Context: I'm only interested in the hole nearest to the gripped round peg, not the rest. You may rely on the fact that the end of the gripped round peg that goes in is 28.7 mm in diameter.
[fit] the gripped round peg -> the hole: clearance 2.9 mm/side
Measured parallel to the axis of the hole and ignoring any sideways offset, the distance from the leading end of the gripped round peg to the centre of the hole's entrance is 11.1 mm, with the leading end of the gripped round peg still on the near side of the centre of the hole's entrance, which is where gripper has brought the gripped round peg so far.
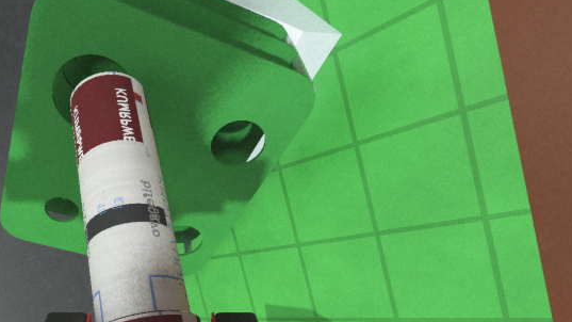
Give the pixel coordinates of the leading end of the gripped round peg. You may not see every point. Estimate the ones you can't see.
(107, 98)
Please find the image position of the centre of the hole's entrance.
(94, 97)
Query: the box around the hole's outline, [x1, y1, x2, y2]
[52, 54, 136, 133]
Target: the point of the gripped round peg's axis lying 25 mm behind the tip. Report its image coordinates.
(116, 150)
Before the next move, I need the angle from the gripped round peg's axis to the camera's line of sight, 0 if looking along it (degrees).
45
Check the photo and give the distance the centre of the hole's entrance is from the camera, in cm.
19.7 cm
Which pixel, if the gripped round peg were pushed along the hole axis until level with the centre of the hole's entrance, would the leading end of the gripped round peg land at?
(109, 84)
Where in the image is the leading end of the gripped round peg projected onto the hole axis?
(92, 111)
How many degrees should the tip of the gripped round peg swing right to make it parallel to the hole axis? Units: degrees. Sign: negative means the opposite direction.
13
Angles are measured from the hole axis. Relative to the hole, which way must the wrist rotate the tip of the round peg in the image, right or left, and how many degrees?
Right, 13 degrees
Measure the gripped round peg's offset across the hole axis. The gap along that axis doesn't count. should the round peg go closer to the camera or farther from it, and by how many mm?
farther from the camera, 6.8 mm
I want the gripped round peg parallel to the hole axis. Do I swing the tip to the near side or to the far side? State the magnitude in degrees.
15 degrees to the far side
